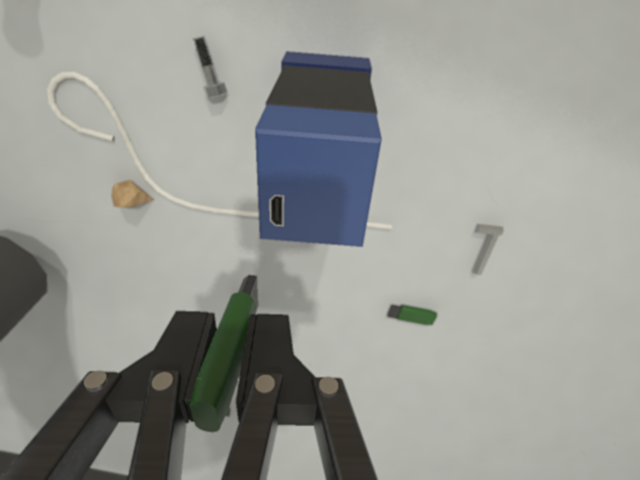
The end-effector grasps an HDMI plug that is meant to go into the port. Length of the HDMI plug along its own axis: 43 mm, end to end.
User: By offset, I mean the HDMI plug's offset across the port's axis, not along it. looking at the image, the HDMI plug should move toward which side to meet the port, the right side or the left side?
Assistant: the right side
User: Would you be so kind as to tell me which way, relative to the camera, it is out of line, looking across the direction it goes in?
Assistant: Away from the camera
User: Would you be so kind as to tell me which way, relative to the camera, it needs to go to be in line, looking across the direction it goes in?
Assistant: Toward the camera
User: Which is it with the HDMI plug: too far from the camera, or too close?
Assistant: Too far from the camera, 2.9 mm.
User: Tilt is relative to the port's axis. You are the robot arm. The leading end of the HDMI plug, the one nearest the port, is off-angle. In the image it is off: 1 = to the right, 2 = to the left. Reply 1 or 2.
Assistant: 1
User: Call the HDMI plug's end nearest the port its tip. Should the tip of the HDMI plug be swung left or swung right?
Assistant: It should be swung left.
